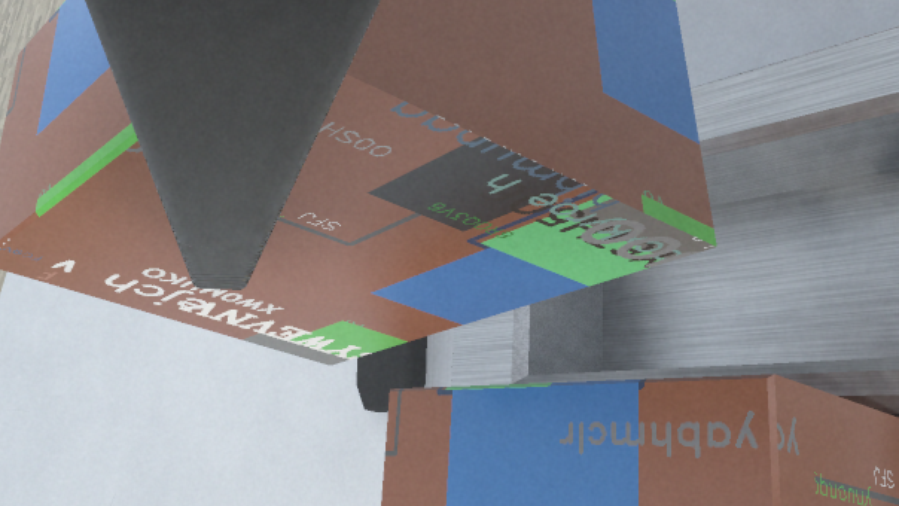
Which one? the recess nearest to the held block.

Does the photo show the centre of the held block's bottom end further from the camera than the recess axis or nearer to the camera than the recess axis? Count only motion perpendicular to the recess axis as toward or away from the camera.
Nearer
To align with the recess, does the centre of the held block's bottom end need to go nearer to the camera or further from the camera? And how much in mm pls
5.1 mm further
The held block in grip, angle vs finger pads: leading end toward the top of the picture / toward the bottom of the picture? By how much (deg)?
3 degrees down
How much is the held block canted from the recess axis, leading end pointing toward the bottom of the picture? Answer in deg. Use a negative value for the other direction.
+1
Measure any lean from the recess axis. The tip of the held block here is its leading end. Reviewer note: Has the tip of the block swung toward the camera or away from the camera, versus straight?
The tip has swung 2° toward the camera.
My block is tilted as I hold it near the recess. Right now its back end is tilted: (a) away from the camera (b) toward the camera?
a
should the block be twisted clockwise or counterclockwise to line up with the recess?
clockwise
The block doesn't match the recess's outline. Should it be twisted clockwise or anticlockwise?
clockwise
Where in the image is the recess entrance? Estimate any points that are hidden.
(685, 256)
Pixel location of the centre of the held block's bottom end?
(483, 206)
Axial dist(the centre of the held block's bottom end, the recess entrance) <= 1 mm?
No
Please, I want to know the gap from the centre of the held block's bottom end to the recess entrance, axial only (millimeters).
48.1
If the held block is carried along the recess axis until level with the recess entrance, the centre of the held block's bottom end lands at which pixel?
(701, 293)
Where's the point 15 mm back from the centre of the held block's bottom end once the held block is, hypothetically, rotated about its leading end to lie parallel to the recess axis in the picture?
(397, 172)
